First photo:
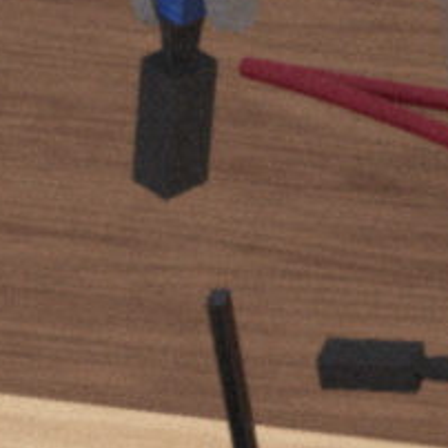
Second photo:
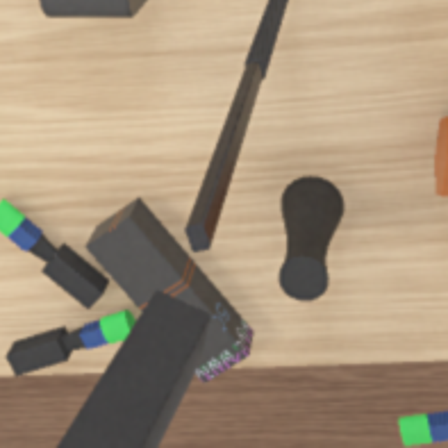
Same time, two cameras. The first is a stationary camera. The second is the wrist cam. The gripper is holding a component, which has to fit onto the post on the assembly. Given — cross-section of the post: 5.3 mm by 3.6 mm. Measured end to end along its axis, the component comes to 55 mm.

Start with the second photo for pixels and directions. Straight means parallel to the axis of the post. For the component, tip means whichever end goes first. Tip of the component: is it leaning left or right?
Right.
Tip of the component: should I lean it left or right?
Left.
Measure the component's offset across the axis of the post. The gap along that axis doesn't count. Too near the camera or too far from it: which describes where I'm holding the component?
Too near the camera.
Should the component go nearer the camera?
No
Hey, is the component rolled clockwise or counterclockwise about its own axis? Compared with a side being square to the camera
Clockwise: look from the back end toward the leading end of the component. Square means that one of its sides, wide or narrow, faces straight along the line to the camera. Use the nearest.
counterclockwise
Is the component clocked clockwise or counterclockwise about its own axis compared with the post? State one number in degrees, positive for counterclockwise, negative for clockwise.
-30
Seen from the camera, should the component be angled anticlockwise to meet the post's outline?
Yes
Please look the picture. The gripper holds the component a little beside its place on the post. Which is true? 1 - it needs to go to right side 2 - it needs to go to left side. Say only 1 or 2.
2
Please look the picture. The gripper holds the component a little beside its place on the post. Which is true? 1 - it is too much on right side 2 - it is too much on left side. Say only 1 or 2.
1
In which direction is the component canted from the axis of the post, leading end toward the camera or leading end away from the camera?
toward
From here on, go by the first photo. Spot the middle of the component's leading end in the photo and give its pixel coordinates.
(169, 181)
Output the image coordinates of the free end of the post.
(217, 296)
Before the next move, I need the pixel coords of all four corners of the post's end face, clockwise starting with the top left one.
(211, 288), (231, 288), (224, 305), (204, 304)
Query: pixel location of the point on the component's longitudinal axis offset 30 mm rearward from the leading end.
(181, 30)
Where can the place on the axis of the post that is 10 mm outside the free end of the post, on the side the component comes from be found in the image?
(209, 249)
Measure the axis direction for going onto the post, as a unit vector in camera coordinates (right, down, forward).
[0.08, 0.81, 0.59]
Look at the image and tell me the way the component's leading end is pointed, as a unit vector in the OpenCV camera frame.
[-0.15, 0.79, 0.59]
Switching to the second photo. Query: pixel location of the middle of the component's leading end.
(178, 327)
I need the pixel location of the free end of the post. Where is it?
(197, 238)
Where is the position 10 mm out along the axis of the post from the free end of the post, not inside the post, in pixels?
(184, 276)
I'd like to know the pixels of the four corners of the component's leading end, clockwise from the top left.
(156, 287), (212, 312), (199, 366), (145, 340)
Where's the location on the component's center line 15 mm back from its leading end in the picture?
(125, 420)
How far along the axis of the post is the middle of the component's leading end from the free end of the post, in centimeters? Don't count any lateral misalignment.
2.6 cm
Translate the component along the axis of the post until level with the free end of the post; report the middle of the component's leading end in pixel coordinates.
(212, 218)
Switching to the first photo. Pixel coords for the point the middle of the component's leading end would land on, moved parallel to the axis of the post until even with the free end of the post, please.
(192, 305)
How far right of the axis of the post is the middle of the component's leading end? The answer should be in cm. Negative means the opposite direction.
-0.5
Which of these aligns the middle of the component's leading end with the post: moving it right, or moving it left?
right
